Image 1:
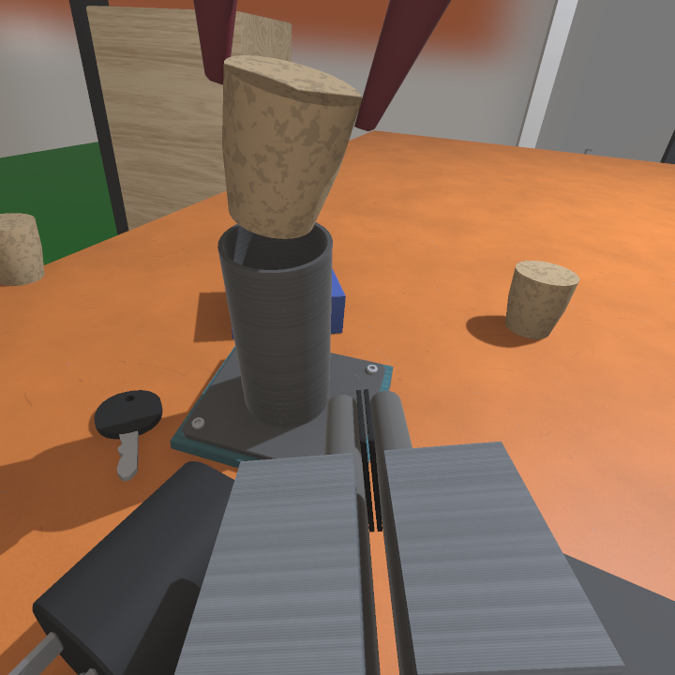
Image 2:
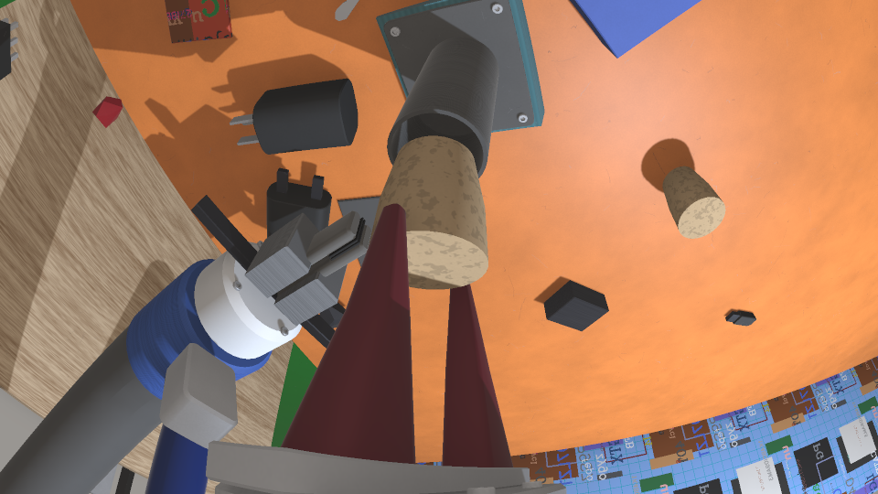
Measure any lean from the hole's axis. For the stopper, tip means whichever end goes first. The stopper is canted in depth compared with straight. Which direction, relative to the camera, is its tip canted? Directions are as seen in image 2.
Toward the camera

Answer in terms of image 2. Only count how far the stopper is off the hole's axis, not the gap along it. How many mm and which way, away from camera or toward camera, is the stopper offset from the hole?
1.8 mm toward the camera.

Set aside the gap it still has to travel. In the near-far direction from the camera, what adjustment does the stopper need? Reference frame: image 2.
Move it farther from the camera.

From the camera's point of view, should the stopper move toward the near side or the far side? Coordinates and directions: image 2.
Toward the far side.

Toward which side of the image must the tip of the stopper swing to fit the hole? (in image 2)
Right

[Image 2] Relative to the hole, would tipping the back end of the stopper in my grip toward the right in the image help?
No

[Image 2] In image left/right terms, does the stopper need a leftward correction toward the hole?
Yes
